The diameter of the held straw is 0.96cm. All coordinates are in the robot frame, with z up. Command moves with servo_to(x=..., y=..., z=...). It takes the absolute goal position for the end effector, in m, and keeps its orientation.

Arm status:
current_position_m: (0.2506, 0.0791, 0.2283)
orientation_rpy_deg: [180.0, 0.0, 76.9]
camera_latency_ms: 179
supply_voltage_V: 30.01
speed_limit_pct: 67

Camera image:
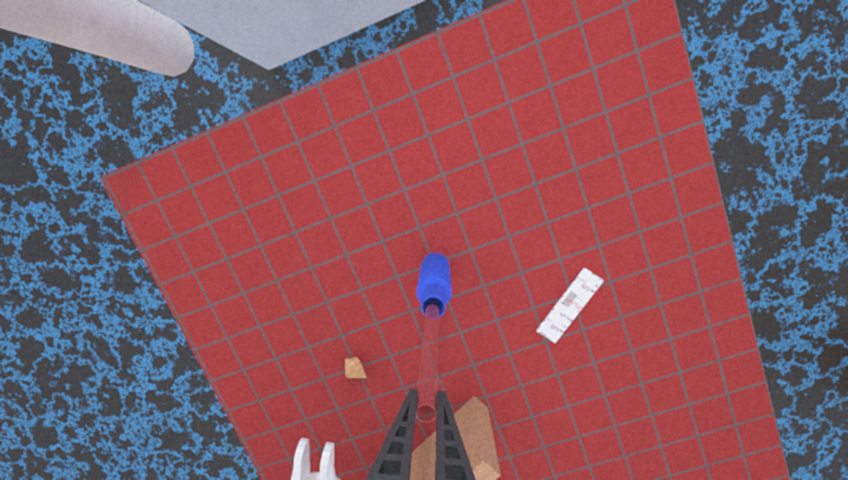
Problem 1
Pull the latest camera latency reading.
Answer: 179 ms
